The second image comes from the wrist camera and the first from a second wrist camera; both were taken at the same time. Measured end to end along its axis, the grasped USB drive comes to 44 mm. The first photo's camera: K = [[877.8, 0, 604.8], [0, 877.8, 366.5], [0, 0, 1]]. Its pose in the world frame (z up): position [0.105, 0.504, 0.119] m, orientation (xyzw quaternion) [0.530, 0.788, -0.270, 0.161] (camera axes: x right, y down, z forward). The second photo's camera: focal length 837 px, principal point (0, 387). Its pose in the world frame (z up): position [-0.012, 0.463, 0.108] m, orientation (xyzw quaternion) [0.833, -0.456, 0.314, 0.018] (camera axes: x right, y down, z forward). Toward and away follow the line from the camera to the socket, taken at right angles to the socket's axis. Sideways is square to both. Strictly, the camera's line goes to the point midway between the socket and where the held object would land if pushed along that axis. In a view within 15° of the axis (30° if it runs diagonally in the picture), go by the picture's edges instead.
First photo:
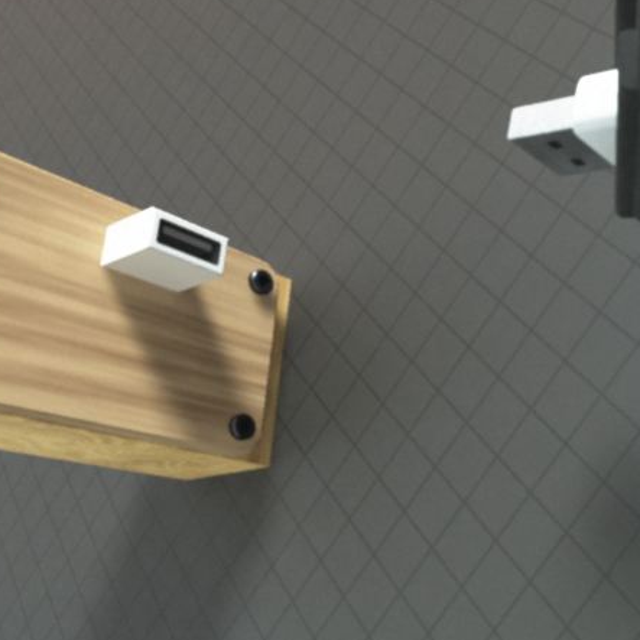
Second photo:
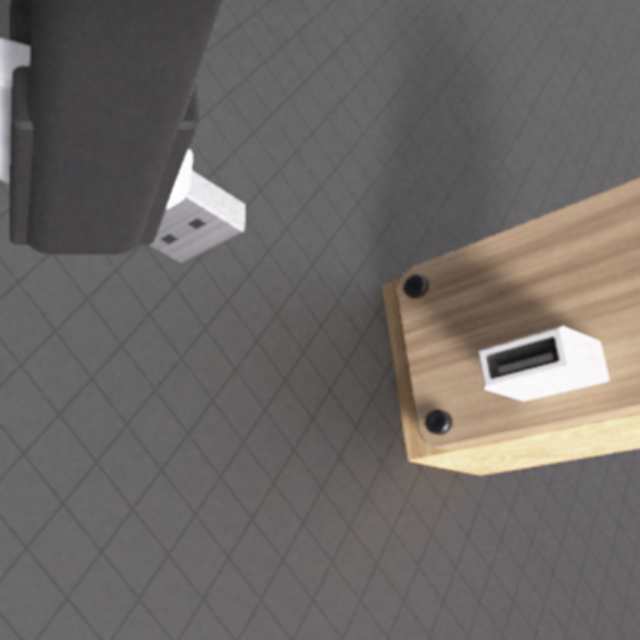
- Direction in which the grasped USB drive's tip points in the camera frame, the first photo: [-0.82, -0.01, 0.57]
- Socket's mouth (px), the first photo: (189, 242)
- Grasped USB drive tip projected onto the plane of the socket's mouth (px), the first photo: (198, 268)
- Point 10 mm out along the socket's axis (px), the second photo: (492, 348)
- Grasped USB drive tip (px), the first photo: (536, 144)
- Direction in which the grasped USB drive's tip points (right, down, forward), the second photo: [0.82, 0.34, 0.46]
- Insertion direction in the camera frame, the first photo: [-0.84, 0.16, 0.51]
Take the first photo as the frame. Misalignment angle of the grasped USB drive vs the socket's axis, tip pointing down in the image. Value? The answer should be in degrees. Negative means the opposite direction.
-7.7
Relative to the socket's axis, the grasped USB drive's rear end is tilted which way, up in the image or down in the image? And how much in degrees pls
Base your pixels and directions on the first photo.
Down, 7.7°
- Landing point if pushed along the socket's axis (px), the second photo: (504, 340)
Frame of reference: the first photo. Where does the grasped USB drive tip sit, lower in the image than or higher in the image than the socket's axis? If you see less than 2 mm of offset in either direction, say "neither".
Lower
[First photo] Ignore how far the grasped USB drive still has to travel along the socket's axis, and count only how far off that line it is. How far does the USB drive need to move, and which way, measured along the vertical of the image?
5 mm toward the top
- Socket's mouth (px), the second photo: (521, 358)
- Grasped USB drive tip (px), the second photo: (212, 235)
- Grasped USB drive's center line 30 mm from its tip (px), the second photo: (44, 134)
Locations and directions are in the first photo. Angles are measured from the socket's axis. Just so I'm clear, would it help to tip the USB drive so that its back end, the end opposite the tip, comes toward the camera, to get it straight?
No
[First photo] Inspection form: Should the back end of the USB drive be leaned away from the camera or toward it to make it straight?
The back end should be leaned 7.2° away from the camera.
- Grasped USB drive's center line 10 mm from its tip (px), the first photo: (595, 133)
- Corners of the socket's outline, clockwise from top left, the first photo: (159, 216), (222, 242), (218, 266), (155, 242)
